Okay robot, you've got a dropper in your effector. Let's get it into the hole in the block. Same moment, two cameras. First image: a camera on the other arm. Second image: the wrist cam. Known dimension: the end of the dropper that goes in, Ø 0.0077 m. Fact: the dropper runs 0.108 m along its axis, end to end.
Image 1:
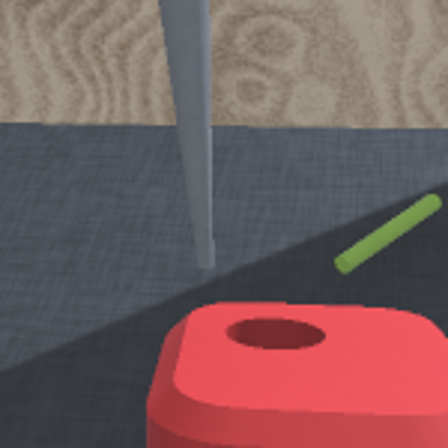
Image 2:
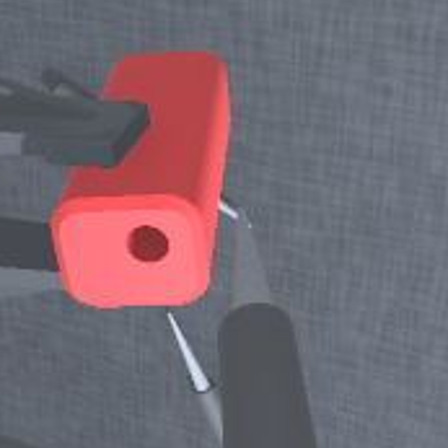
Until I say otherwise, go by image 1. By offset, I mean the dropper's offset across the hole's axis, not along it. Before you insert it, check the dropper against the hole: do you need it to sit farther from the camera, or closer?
Closer

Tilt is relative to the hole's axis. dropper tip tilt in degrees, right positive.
6

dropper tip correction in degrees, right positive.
-6

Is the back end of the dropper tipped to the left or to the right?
left

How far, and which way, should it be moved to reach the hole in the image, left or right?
6.9 mm right

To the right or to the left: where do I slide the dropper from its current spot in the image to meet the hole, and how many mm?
To the right, 6.9 mm

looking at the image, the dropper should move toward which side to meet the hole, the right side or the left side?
the right side

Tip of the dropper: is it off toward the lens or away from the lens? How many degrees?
Toward the lens, 6°

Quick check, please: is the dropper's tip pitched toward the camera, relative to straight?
Yes
